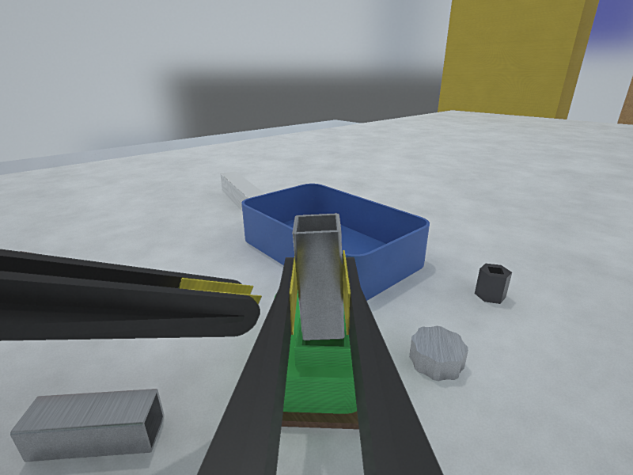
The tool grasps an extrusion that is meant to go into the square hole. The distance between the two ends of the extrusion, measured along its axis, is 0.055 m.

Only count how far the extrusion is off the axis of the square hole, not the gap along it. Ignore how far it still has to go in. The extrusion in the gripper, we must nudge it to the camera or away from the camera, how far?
Away from the camera, 5 mm.
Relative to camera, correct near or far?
Far
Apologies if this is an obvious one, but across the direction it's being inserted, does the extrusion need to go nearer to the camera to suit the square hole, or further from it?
further
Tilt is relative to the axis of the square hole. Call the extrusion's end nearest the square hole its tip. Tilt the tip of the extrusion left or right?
Left
